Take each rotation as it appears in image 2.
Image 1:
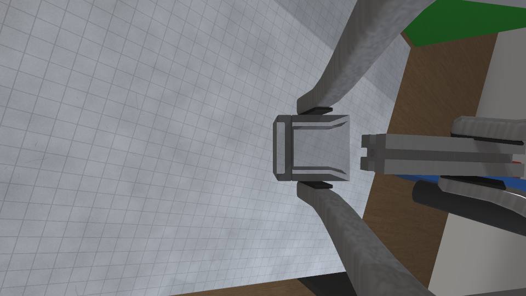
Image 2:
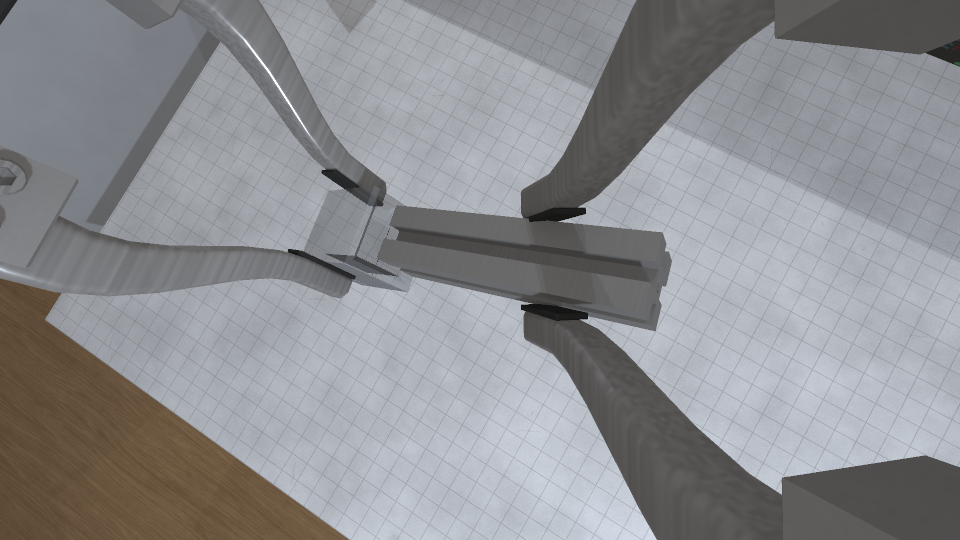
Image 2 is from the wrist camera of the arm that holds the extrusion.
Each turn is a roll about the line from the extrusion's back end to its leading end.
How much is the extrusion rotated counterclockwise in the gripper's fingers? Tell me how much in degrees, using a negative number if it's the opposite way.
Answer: -20
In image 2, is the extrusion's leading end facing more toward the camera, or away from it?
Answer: away
